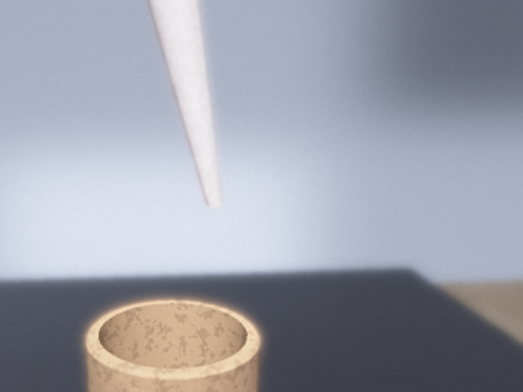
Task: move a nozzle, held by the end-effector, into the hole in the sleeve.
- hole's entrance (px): (173, 333)
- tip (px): (214, 203)
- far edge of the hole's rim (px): (174, 303)
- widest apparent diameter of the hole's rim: 149 px
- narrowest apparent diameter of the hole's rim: 65 px
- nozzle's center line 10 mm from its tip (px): (193, 100)
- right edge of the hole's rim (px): (247, 334)
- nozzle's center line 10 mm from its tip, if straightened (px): (217, 92)
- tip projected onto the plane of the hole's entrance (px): (211, 318)
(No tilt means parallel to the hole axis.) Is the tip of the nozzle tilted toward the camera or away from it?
away
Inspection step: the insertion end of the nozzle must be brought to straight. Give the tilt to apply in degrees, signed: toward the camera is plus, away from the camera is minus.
10°
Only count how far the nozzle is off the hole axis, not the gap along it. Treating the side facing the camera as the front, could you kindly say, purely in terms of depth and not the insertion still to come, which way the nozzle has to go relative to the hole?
Toward the front
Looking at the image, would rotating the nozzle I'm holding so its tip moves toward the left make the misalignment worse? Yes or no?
No
